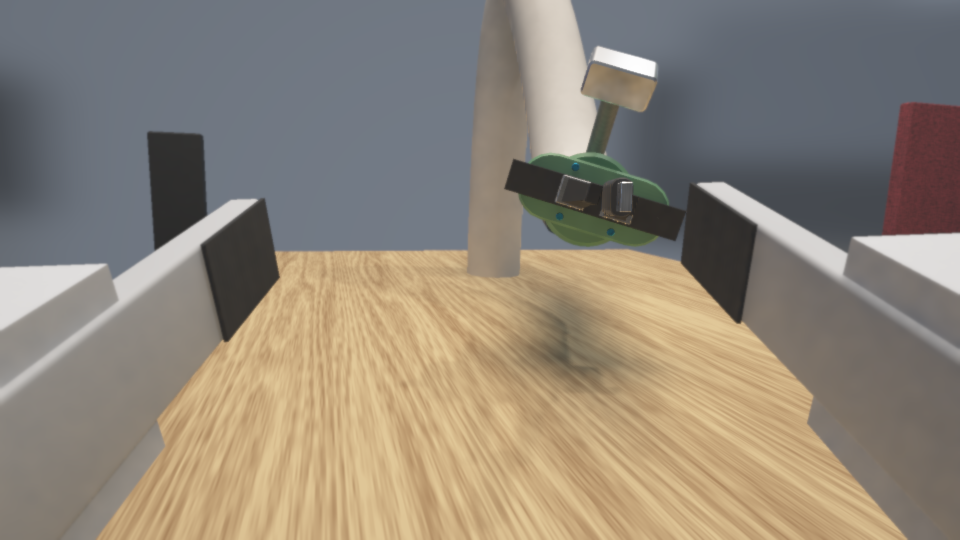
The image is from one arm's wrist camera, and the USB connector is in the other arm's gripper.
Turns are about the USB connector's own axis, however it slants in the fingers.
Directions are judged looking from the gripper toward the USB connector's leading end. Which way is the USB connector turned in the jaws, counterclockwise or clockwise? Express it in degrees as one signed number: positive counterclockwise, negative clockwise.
-16

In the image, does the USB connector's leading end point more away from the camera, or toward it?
toward
